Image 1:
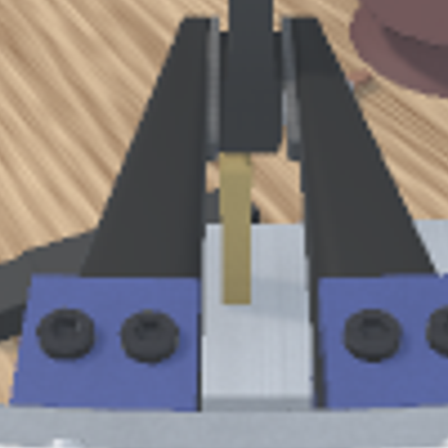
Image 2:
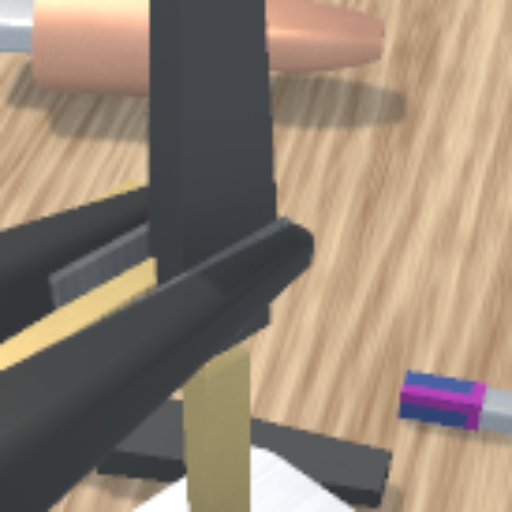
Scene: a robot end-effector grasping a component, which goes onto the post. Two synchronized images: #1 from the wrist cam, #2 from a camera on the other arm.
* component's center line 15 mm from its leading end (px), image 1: x=250, y=48
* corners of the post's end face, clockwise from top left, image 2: x=192, y=355, x=224, y=336, x=237, y=345, x=206, y=364
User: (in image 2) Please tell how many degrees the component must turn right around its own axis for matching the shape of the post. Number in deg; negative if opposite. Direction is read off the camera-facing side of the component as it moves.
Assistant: 0.0
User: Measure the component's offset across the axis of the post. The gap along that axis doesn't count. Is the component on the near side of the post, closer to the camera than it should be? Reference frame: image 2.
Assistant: Yes
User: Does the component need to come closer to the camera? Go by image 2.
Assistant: No.
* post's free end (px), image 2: x=215, y=350
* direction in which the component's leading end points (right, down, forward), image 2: [0.00, 0.68, 0.74]
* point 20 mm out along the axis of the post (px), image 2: x=211, y=222
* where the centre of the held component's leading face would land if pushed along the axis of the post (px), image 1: x=249, y=156
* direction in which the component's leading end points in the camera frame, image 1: [0.00, 0.86, 0.51]
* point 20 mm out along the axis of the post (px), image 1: x=236, y=46
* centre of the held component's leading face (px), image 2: x=215, y=328
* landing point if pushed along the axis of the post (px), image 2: x=216, y=363
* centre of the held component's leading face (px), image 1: x=249, y=128
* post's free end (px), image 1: x=236, y=149
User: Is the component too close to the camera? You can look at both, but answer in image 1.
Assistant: Yes.
